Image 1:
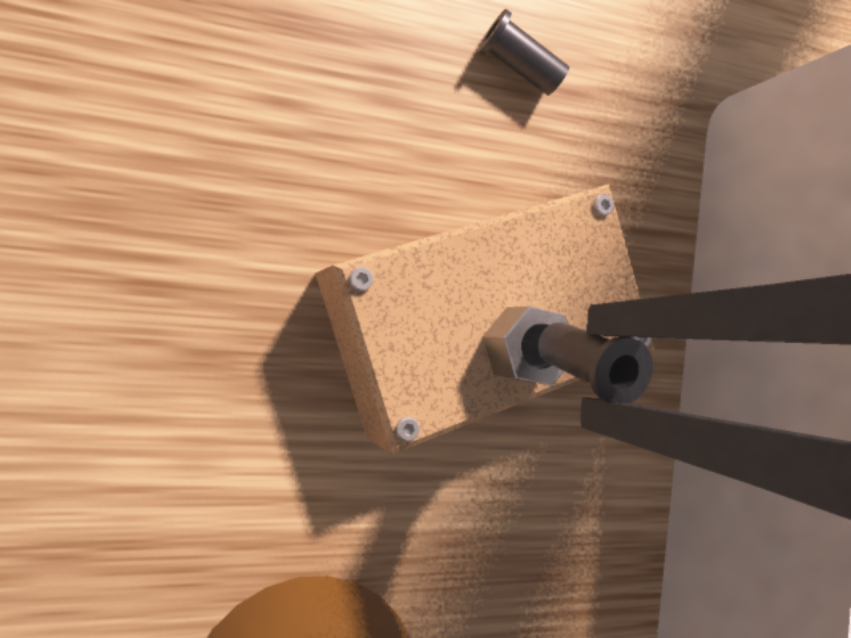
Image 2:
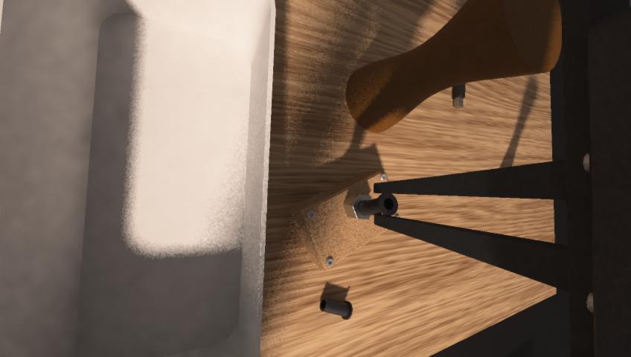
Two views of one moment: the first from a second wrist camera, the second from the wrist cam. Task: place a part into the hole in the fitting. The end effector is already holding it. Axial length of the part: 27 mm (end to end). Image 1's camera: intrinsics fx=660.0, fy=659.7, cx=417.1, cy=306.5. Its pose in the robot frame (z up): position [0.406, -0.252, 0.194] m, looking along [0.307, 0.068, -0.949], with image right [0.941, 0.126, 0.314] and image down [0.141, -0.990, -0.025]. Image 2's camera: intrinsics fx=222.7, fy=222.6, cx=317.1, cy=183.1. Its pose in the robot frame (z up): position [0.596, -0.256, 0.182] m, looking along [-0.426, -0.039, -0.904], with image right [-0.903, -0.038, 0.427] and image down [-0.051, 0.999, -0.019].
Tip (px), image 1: (557,343)
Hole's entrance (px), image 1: (541,346)
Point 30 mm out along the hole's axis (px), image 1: (610,350)
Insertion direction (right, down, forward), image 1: [-0.31, 0.02, 0.95]
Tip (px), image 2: (365,208)
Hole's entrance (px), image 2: (364,207)
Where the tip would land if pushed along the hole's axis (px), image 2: (361,208)
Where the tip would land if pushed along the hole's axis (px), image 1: (549,343)
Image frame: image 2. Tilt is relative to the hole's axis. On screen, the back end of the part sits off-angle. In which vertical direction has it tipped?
Up
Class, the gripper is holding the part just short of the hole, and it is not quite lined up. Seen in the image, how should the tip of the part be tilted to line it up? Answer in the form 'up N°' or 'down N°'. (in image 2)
up 11°
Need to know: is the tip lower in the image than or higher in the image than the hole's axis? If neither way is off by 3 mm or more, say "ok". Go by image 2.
ok
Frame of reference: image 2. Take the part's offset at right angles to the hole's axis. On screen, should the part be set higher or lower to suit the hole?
higher
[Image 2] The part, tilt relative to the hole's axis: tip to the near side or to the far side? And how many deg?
Far side, 5°
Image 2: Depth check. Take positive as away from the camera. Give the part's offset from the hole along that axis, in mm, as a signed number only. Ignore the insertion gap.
-2
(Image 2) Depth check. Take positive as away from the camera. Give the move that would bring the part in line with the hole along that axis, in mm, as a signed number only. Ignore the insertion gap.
+2
